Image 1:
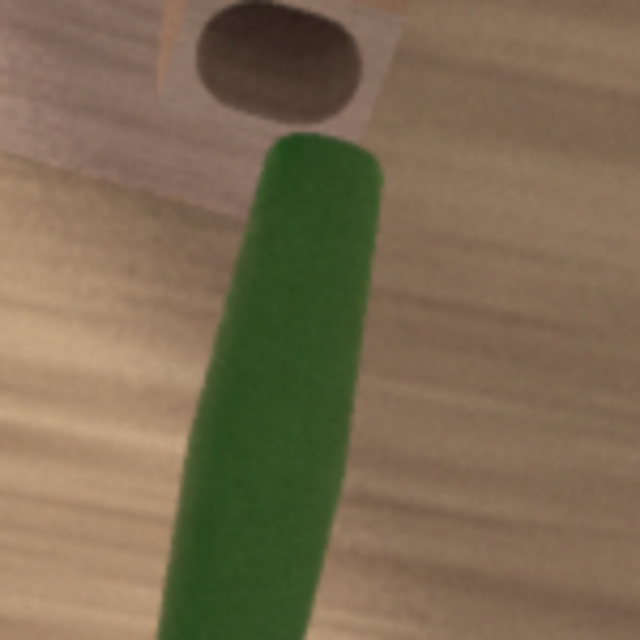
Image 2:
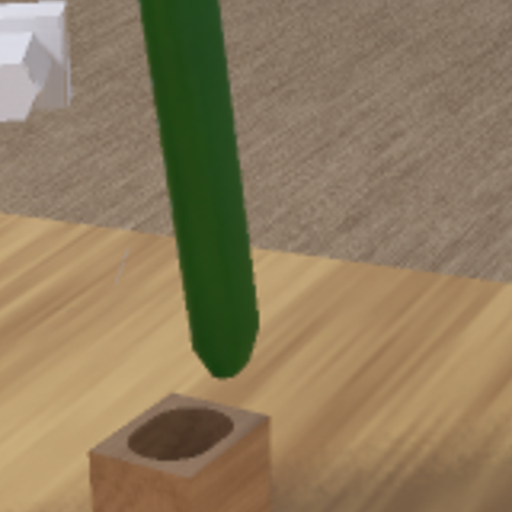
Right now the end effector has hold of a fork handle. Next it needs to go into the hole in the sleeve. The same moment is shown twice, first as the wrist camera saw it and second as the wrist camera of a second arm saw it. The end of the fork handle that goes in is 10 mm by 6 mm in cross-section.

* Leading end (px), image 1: [326, 156]
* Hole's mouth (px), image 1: [278, 63]
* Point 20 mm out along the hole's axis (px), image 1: [282, 169]
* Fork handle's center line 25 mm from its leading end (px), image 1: [302, 276]
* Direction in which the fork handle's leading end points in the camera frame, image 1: [0.15, -0.52, 0.84]
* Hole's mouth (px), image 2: [180, 433]
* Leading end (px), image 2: [230, 365]
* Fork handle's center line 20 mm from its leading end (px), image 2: [207, 204]
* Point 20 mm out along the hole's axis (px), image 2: [176, 270]
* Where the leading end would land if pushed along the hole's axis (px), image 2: [230, 422]
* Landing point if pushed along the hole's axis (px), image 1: [324, 118]
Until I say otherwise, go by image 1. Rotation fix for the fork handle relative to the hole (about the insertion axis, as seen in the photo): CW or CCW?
CW
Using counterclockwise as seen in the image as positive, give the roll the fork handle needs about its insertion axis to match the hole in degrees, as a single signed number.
-4
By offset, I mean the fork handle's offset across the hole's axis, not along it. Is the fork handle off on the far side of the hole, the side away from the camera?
Yes
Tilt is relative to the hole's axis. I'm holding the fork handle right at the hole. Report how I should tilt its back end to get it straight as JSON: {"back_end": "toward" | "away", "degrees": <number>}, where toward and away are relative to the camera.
{"back_end": "away", "degrees": 6}
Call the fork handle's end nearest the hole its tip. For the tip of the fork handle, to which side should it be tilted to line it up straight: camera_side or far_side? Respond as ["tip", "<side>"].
["tip", "camera_side"]
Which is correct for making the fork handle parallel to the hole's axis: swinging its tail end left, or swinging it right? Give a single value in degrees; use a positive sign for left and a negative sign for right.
-6
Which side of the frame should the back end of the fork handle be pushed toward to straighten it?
Right
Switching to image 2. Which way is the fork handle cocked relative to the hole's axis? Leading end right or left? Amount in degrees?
Right, 7 degrees
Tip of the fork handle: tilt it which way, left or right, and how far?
7° to the left
